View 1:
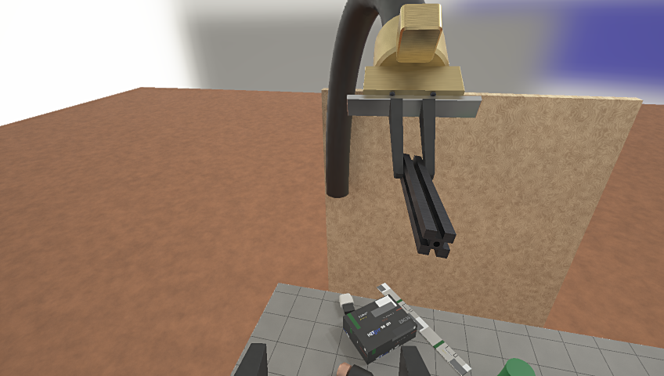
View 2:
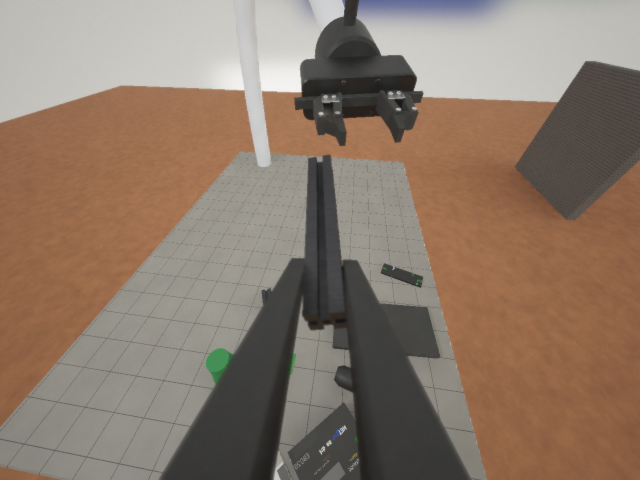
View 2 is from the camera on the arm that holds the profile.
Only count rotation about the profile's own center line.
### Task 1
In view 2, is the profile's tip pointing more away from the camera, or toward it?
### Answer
Away
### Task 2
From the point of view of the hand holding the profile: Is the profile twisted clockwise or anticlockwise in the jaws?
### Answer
Anticlockwise
